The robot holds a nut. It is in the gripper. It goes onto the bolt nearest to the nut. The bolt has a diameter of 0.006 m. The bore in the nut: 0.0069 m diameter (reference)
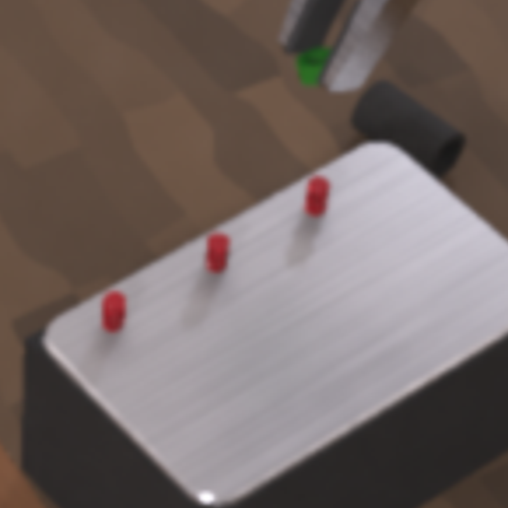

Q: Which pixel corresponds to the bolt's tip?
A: x=319, y=183
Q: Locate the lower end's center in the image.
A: x=319, y=76
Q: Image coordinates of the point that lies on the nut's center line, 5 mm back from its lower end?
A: x=317, y=57
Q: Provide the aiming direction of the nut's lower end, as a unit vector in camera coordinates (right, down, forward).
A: [0.20, 0.81, 0.55]
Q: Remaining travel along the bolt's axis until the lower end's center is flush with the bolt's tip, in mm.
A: 39.4 mm
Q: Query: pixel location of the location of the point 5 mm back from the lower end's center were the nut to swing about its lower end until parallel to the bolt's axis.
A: x=322, y=61
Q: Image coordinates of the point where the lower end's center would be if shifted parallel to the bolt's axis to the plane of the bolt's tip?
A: x=303, y=190
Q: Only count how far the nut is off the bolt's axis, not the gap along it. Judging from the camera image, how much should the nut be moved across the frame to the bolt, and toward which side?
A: 3.6 mm toward the right
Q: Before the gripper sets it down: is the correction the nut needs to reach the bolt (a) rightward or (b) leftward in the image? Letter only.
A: a
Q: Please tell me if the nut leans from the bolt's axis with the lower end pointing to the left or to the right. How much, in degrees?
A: Hard to tell from this view: somewhere between 5 degrees right and 34 degrees right. I'd look again from closer, or from another side.
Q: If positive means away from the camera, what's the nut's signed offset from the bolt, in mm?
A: -3.2 mm
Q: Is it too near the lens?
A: Yes
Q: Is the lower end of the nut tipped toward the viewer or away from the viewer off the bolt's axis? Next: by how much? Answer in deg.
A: Unclear from this view: probably between 38 degrees toward and 10 degrees toward. I'd look again from closer, or from another side.
